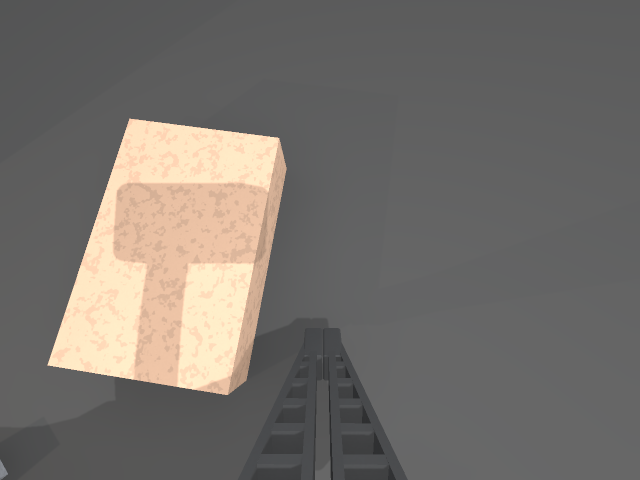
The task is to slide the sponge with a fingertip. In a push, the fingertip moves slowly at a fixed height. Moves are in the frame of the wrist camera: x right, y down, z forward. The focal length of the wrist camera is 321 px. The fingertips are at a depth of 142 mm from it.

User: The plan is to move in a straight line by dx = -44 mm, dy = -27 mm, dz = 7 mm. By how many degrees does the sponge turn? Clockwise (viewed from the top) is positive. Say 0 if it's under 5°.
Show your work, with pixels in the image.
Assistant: The push goes from (322, 339) to (227, 277).
In the image, it goes mostly left.
The center of mass is at (188, 249).
The push's line passes through the center of mass.
Pushing left, through the center of mass, slides it with almost no turn.
Answer: 0
